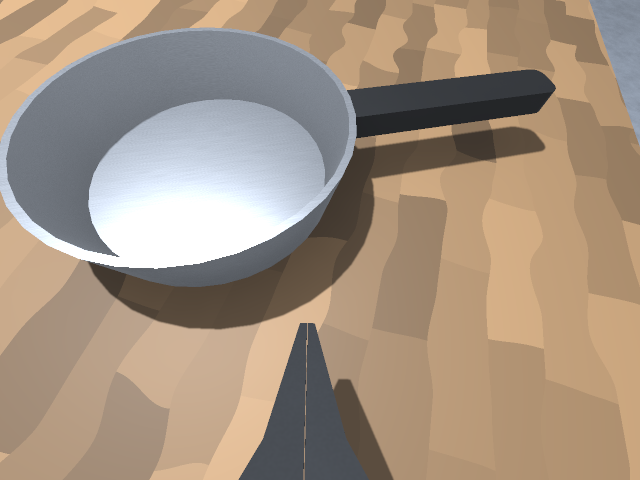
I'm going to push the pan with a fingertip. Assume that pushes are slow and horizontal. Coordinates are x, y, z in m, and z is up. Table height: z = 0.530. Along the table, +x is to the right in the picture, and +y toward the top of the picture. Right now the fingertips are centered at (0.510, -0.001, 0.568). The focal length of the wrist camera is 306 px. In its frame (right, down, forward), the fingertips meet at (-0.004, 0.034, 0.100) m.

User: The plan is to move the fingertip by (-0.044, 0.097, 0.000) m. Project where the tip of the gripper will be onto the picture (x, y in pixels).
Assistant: (219, 133)

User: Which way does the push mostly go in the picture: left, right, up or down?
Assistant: up

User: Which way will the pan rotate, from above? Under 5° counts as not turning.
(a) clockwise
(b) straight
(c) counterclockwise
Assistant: b

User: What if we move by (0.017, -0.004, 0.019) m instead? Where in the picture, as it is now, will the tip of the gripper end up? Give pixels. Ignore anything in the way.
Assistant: (370, 347)

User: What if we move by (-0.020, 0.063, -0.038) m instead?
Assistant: (271, 236)
